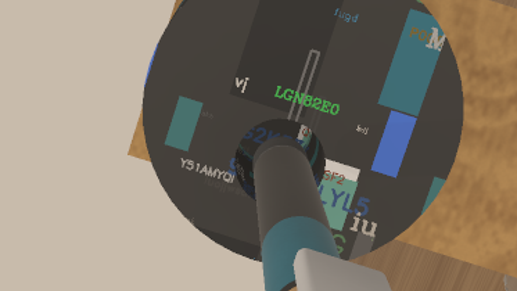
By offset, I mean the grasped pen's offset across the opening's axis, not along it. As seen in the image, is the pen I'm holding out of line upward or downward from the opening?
upward
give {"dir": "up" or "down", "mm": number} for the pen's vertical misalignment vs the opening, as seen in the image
{"dir": "up", "mm": 2}
